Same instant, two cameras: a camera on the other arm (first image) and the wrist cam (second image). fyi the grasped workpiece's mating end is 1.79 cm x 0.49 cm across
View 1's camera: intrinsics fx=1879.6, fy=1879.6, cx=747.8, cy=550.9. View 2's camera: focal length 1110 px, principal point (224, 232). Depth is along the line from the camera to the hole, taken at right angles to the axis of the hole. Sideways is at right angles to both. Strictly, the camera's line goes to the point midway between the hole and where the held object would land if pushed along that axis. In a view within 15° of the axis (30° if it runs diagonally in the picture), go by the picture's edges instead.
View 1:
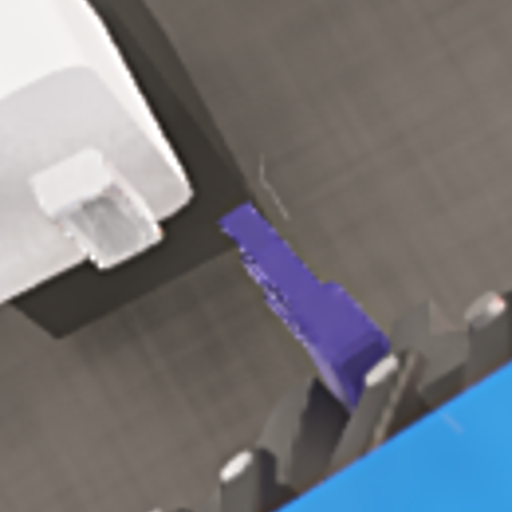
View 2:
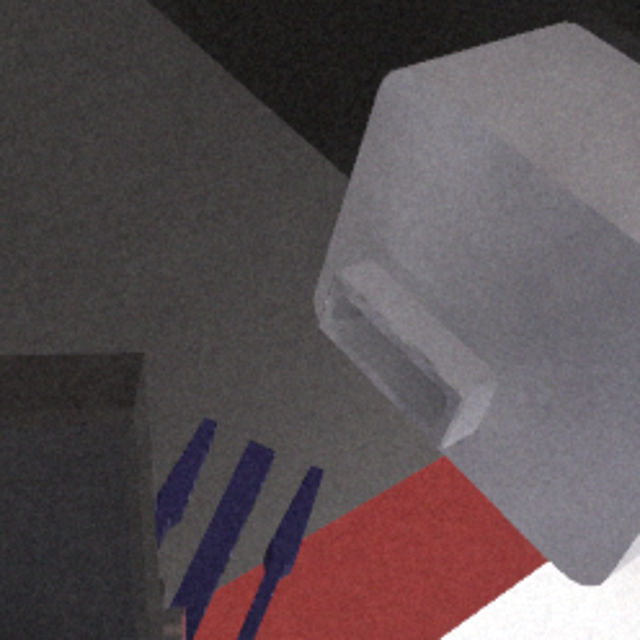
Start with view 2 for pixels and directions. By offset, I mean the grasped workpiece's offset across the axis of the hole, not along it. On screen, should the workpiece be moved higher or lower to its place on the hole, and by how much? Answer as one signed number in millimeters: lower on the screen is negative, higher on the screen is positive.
+3.4 mm
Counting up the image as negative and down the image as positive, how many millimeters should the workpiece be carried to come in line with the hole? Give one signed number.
-3.4 mm
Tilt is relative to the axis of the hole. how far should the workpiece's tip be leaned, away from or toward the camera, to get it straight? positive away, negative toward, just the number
-7°
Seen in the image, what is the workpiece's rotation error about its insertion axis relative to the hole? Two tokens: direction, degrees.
clockwise 4
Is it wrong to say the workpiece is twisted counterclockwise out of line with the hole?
Yes
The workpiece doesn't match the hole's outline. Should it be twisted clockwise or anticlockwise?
anticlockwise
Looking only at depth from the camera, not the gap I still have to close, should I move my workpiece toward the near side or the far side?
Toward the near side.
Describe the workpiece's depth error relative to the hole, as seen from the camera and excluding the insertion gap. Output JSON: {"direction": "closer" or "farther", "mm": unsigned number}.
{"direction": "farther", "mm": 16.4}
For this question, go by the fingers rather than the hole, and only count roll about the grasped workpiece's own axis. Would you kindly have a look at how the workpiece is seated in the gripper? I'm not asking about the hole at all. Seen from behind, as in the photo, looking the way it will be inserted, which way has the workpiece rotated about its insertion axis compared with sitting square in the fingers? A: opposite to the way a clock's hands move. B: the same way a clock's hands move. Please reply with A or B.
B
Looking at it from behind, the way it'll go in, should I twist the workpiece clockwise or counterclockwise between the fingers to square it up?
counterclockwise
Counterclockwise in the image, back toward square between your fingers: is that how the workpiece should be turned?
Yes
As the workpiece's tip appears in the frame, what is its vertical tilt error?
Tip tilted up
